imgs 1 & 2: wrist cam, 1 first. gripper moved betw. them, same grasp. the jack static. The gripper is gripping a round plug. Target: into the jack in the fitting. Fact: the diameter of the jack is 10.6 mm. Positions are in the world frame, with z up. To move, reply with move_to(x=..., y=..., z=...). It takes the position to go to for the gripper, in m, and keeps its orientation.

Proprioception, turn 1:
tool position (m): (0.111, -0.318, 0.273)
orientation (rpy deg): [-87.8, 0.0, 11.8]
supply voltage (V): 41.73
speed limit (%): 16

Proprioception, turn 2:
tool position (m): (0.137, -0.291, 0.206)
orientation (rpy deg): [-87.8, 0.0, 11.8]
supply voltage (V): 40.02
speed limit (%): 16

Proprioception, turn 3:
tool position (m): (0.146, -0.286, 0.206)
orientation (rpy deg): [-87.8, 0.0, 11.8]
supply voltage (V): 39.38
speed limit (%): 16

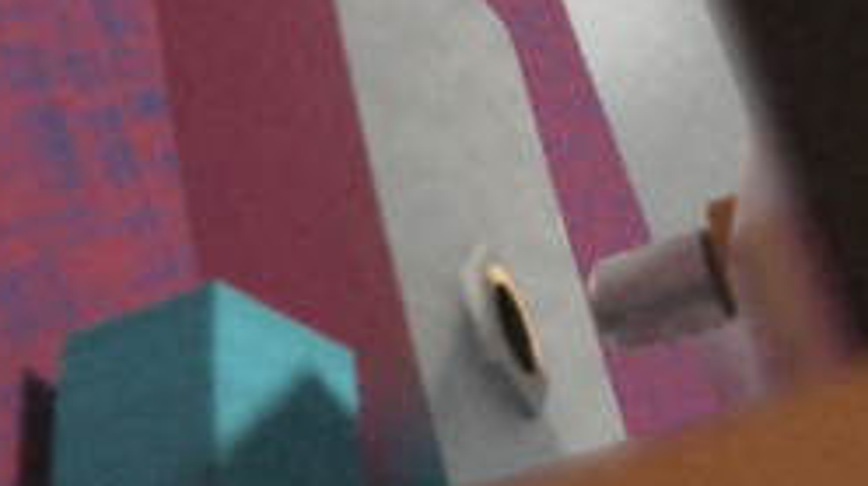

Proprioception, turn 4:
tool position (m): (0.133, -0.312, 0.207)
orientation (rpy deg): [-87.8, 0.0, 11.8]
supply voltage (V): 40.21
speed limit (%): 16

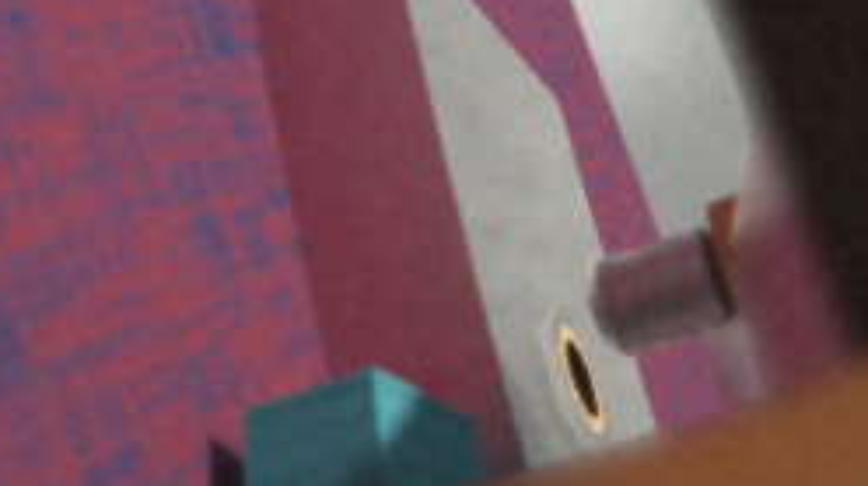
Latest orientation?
[-87.8, 0.0, 11.8]
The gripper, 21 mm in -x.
move_to(x=0.112, y=-0.312, z=0.207)
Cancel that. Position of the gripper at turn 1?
(0.111, -0.318, 0.273)
